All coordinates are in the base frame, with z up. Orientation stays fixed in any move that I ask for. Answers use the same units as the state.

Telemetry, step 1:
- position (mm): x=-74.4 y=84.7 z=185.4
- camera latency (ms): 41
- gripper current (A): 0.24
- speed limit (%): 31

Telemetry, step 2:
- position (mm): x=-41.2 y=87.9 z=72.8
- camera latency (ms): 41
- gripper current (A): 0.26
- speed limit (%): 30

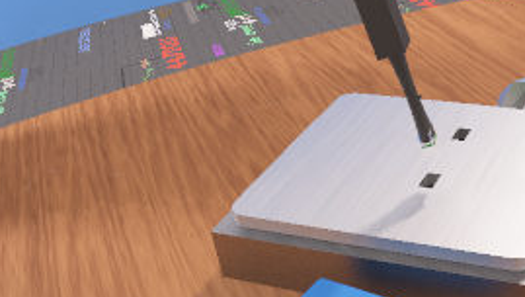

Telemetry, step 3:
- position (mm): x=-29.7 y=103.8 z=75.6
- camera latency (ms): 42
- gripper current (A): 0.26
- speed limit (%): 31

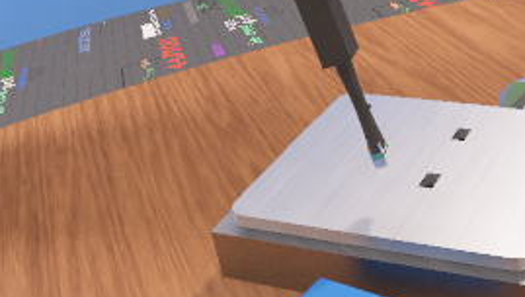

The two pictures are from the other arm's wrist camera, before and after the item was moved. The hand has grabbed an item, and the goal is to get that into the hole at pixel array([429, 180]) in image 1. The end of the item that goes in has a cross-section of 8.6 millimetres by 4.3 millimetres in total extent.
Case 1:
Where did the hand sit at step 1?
x=-74.4 y=84.7 z=185.4
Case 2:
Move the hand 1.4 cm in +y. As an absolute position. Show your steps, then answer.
Now at x=-29.7 y=103.8 z=75.6
Move by x=0.0 y=14.0 z=0.0
x: -29.7 + 0.0 = -29.7
y: 103.8 + 14.0 = 117.8
z: 75.6 + 0.0 = 75.6
Answer: x=-29.7 y=117.8 z=75.6
